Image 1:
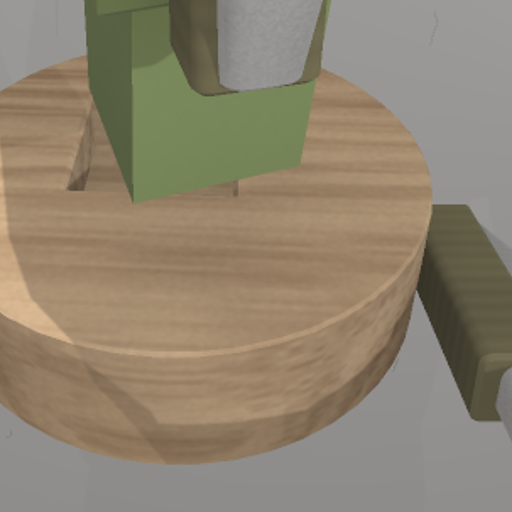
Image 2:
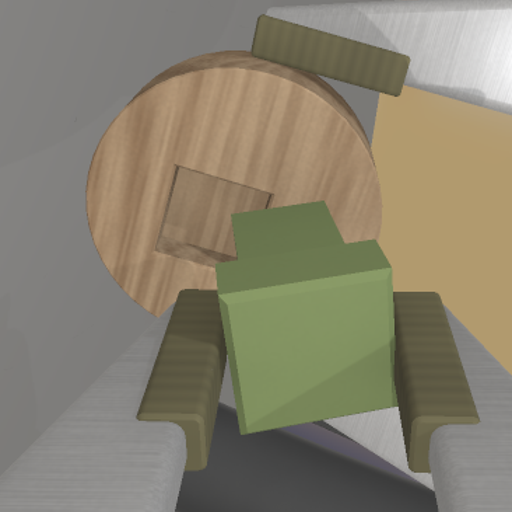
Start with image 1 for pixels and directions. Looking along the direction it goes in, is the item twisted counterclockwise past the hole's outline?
Yes.

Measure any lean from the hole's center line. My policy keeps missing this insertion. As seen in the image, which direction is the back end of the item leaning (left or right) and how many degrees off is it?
Right, 2 degrees

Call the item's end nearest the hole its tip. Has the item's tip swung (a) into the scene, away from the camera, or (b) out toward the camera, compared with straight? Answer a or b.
a

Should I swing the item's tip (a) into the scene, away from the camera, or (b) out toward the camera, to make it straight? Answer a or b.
b

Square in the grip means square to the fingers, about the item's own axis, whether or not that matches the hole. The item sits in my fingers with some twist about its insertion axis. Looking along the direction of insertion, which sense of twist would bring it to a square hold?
Clockwise

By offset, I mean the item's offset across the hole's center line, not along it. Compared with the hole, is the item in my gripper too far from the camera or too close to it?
It's too close to the camera.

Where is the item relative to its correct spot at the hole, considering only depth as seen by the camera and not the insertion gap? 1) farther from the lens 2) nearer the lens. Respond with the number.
2

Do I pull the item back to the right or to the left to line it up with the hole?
left

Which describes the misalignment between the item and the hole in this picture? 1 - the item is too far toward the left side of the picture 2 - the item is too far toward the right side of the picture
2

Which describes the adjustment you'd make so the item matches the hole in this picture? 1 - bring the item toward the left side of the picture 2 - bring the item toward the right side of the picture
1
